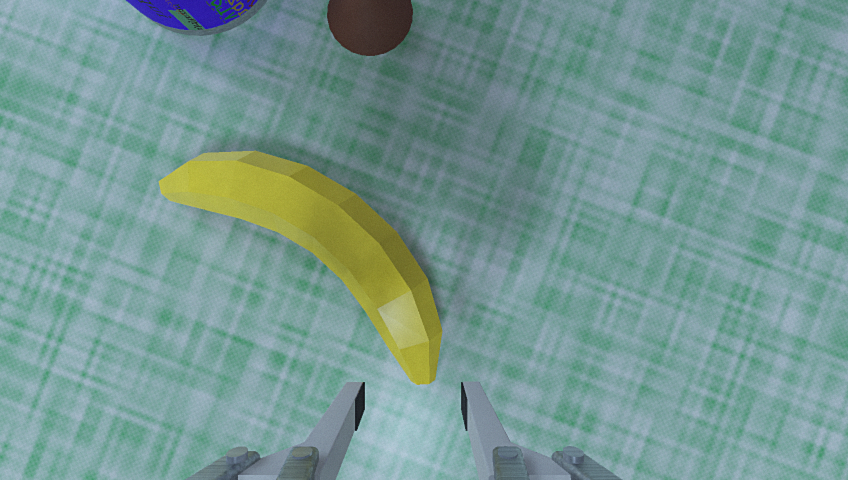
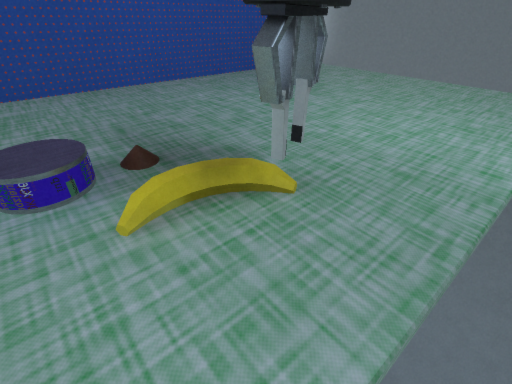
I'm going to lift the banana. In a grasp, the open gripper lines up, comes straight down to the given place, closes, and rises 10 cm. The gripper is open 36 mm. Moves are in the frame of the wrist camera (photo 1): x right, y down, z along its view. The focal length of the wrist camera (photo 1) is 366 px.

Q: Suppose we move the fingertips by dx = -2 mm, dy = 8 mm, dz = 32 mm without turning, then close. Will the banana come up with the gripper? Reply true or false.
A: false

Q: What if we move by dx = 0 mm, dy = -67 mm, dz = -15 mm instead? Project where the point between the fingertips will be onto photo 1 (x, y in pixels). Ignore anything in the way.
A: (411, 212)

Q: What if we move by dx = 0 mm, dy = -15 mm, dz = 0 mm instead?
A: (412, 355)

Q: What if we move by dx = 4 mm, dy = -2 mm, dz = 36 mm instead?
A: (423, 360)

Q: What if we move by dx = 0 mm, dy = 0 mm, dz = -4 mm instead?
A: (412, 400)

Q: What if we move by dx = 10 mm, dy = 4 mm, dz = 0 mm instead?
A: (438, 405)

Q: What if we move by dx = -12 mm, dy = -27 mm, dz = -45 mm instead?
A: (358, 363)
